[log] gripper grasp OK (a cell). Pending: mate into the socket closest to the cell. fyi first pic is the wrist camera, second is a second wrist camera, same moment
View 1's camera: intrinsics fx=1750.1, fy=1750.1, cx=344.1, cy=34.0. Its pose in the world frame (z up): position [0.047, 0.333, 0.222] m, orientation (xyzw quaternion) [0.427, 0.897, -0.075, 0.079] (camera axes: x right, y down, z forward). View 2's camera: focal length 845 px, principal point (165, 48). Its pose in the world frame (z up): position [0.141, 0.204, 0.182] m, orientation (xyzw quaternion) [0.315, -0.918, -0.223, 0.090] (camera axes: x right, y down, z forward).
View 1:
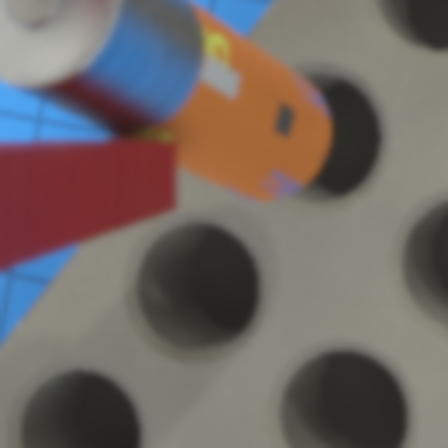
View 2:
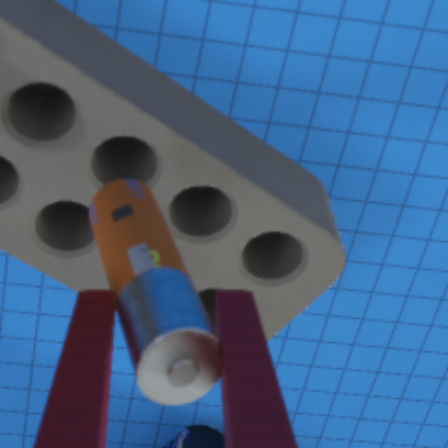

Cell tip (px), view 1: (269, 136)
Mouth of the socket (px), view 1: (315, 137)
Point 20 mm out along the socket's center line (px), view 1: (272, 136)
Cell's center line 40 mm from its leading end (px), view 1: (96, 34)
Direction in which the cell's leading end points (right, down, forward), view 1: [0.33, 0.27, 0.90]
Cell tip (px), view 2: (122, 208)
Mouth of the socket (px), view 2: (124, 166)
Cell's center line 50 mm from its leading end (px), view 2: (181, 369)
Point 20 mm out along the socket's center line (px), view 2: (122, 224)
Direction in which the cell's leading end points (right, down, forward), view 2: [-0.23, -0.32, 0.92]
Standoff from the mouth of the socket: 16.6 mm
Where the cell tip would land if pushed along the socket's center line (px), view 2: (123, 162)
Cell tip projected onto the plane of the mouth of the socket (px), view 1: (304, 137)
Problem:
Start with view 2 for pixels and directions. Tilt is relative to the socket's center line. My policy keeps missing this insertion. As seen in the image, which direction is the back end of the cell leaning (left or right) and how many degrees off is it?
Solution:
Right, 11 degrees
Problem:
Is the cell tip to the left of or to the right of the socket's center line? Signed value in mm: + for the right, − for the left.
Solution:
-0.1
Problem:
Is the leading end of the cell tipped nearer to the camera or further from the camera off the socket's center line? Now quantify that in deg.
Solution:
Further, 9°
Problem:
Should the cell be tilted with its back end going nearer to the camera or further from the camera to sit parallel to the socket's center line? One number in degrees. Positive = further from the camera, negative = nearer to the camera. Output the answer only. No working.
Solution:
9
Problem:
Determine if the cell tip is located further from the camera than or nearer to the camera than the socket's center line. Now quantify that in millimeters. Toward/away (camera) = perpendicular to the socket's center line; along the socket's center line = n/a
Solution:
Nearer, 1.3 mm
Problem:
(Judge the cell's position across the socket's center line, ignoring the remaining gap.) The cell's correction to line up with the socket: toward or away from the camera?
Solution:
Away
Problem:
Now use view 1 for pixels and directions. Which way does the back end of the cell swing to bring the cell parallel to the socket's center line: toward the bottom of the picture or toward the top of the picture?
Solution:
Down
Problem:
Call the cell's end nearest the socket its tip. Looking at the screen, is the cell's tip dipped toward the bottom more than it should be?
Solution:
Yes
